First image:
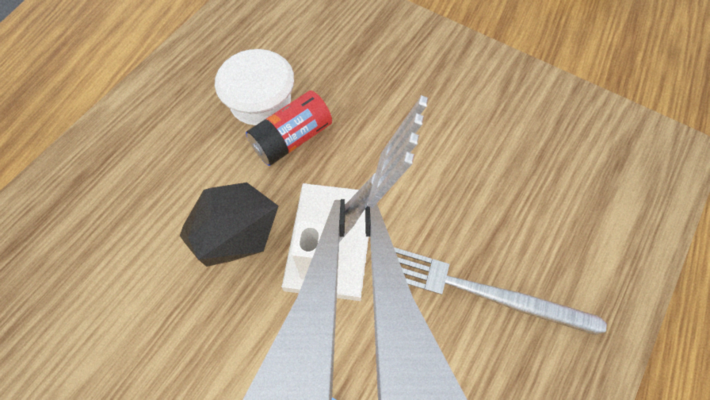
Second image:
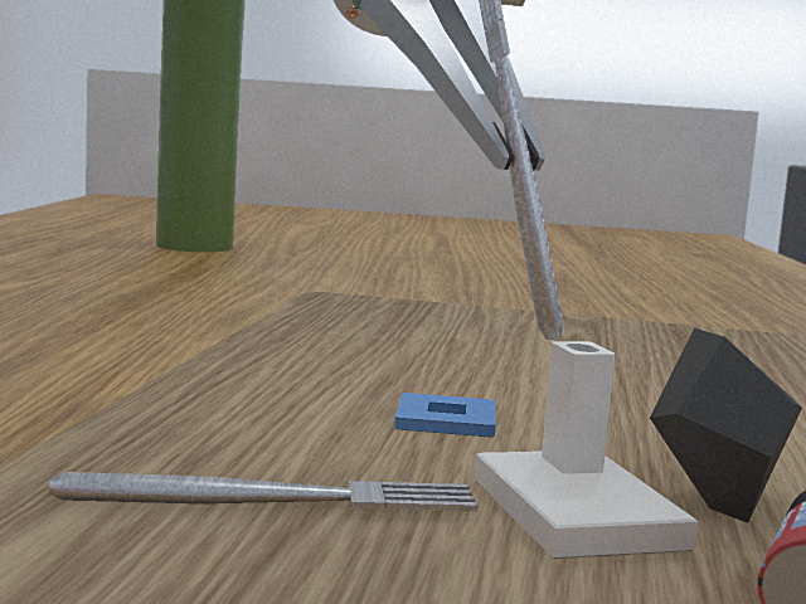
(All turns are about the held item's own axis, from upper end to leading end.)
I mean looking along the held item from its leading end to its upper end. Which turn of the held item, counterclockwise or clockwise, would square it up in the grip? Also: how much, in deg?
Clockwise, 15 degrees
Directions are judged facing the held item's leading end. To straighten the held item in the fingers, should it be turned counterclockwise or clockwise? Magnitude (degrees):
Clockwise, 15 degrees
